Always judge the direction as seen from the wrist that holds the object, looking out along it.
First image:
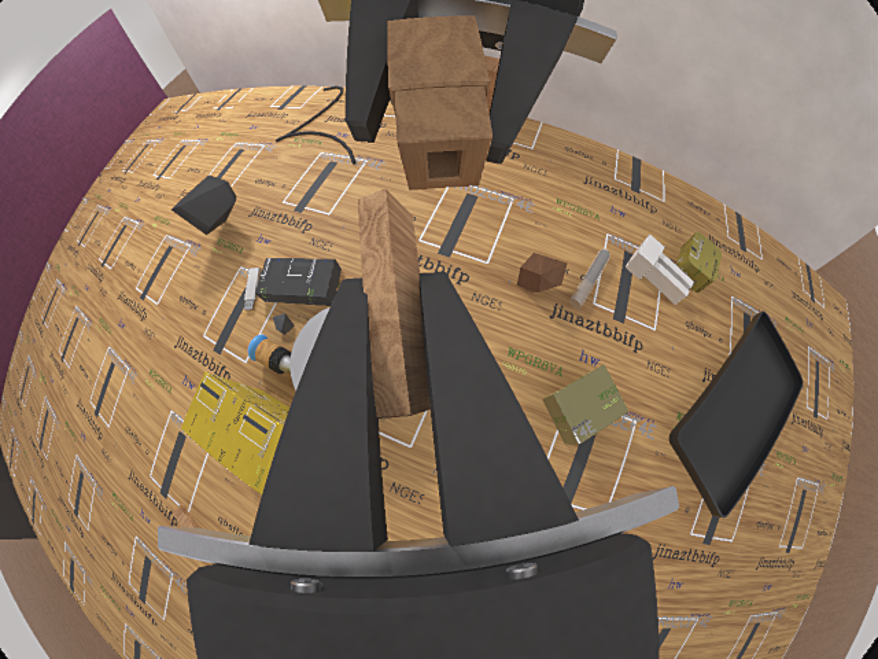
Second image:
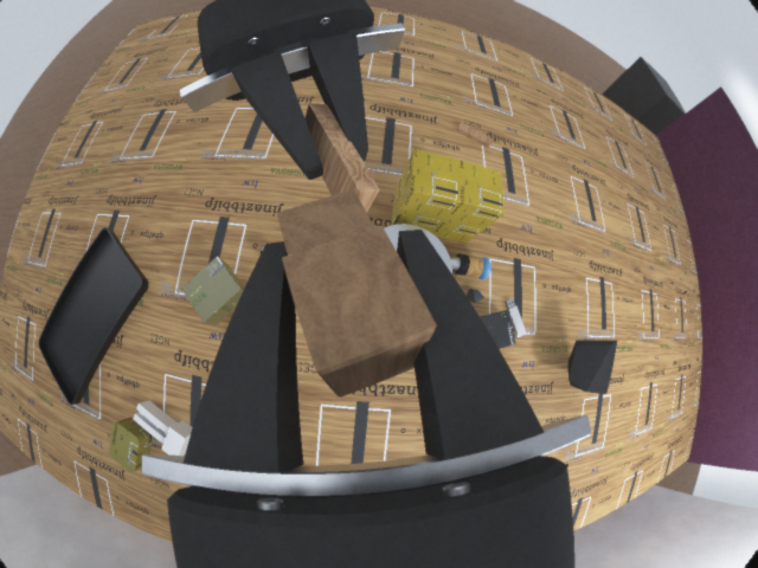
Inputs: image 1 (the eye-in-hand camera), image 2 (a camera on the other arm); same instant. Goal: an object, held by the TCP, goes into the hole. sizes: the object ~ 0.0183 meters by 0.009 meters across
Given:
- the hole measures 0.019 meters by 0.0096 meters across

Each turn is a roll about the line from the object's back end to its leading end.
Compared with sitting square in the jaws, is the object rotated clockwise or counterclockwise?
counterclockwise
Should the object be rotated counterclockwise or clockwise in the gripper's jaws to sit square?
clockwise
